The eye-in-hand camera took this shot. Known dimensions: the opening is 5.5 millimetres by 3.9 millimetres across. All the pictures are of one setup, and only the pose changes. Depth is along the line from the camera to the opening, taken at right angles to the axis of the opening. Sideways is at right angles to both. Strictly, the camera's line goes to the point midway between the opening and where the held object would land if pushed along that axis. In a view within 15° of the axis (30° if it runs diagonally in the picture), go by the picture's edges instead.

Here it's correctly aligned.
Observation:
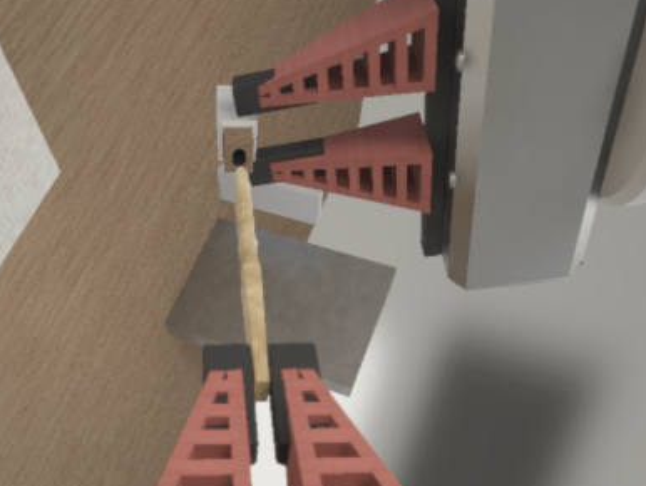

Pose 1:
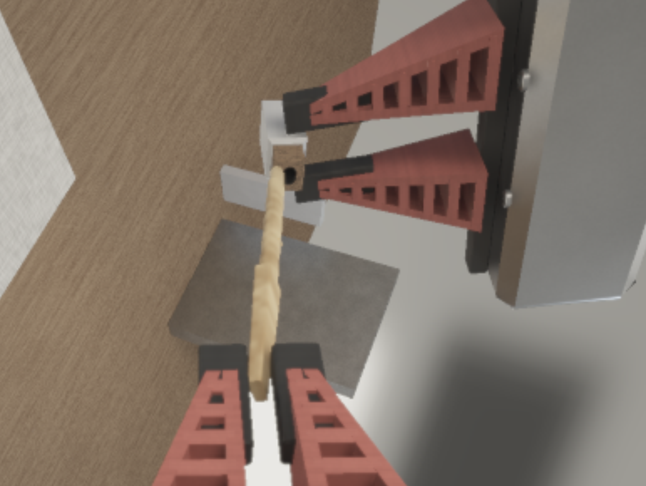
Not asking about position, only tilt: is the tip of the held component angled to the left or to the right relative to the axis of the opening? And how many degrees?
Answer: right, 8°

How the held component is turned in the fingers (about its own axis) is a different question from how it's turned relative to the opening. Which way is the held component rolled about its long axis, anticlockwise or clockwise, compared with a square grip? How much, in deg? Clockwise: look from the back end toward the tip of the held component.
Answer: anticlockwise, 18°

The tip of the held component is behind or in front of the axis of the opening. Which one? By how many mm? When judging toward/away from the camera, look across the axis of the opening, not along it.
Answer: in front, 3.4 mm

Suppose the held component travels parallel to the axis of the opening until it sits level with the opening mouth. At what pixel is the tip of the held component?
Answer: (276, 168)

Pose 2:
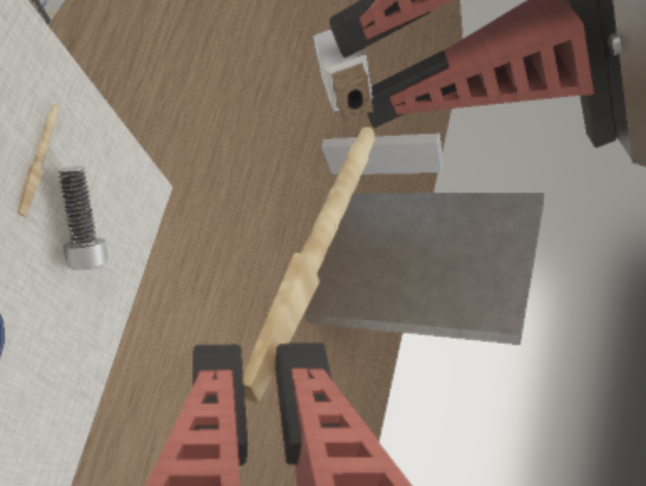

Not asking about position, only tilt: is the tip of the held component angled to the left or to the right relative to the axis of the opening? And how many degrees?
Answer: right, 28°

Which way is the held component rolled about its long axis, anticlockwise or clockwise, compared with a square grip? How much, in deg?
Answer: anticlockwise, 23°

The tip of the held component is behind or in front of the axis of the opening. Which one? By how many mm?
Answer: behind, 1.4 mm

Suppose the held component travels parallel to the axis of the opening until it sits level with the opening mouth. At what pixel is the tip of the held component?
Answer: (355, 104)

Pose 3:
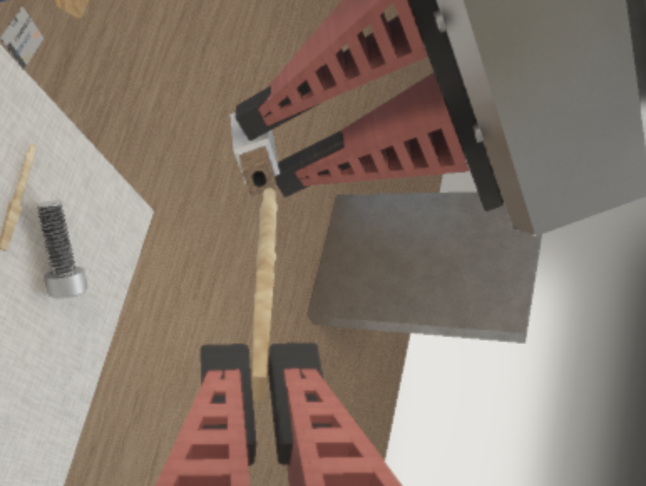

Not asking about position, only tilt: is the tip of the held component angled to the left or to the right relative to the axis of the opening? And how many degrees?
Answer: right, 6°

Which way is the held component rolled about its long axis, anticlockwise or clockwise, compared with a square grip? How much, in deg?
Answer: 0°

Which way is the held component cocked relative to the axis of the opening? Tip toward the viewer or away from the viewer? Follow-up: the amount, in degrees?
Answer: away, 6°

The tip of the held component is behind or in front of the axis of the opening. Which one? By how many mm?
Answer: in front, 1.2 mm

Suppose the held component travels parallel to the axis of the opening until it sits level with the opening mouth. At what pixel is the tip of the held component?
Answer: (266, 174)

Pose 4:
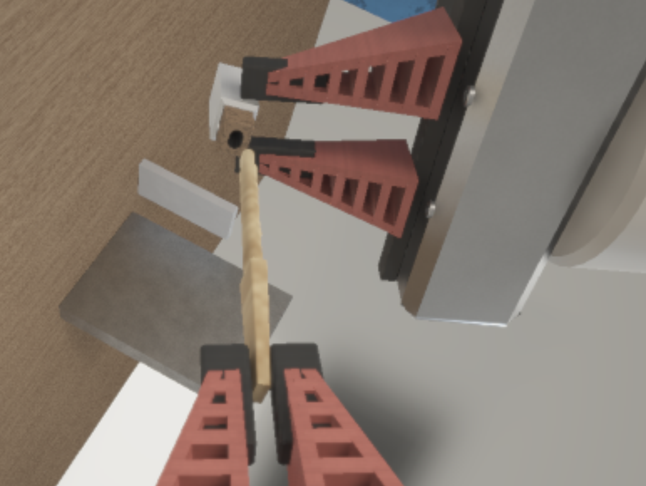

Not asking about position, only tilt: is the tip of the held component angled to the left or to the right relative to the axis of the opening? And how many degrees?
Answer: right, 2°

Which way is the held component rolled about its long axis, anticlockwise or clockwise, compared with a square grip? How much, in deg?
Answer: clockwise, 13°

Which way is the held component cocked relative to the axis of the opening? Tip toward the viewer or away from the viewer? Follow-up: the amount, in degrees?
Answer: toward, 4°

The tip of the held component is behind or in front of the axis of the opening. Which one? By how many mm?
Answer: behind, 1.3 mm

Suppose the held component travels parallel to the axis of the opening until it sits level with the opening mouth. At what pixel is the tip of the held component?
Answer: (245, 142)

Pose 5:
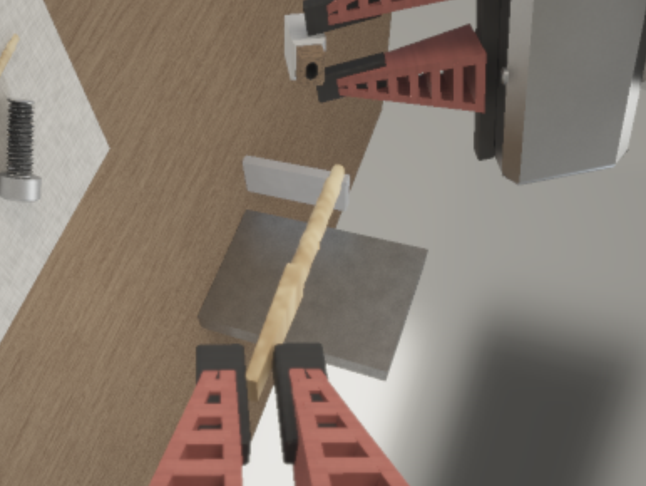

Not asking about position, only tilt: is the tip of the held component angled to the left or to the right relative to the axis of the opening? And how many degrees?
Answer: right, 20°

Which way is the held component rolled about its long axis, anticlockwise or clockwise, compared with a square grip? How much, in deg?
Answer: anticlockwise, 5°

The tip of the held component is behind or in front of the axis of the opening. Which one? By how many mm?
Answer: behind, 3.8 mm

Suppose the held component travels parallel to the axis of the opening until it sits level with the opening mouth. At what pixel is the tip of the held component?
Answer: (311, 83)

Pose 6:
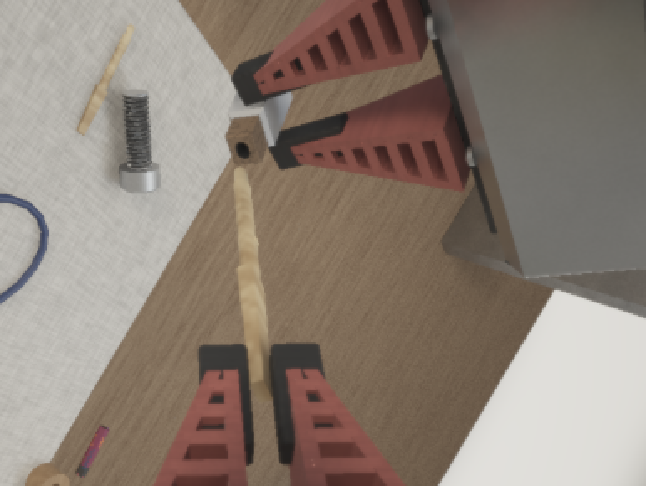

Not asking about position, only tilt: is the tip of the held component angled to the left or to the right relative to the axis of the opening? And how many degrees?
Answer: left, 14°

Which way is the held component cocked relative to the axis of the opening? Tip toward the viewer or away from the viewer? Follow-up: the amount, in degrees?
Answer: away, 15°

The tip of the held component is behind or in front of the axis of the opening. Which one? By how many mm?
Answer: behind, 0.6 mm

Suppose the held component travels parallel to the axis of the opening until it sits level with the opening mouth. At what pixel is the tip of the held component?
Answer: (248, 155)
